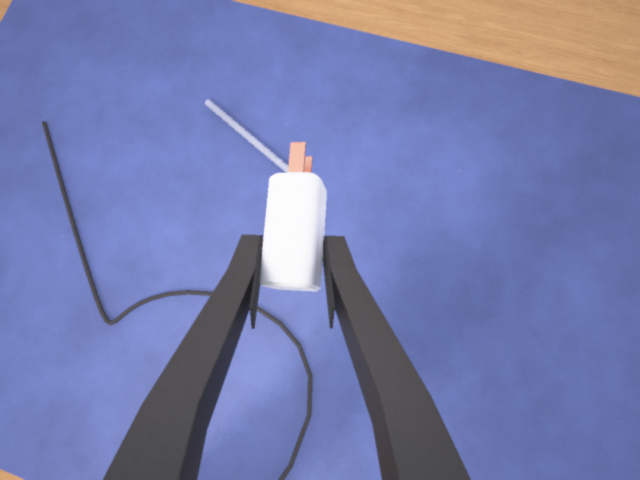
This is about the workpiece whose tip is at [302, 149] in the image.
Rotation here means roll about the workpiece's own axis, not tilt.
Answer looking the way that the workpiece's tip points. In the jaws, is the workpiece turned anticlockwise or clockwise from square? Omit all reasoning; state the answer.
anticlockwise
